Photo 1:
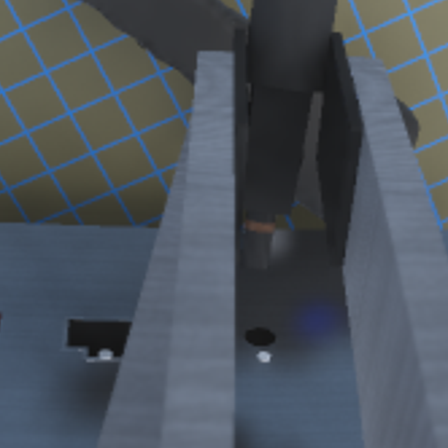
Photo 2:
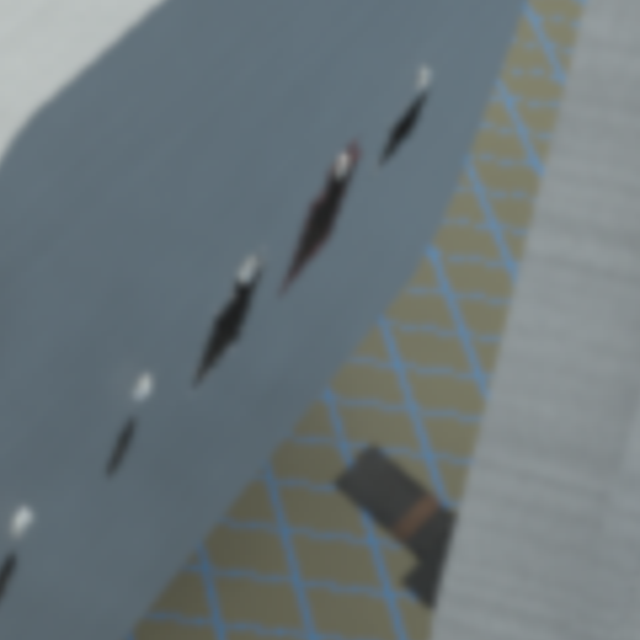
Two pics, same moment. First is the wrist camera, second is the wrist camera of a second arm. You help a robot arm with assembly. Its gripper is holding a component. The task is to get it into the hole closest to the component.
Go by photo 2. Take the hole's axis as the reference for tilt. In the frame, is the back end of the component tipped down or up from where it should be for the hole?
down
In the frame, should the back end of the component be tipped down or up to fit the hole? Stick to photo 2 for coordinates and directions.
up
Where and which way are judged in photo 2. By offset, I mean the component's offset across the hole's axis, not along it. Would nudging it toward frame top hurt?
Yes
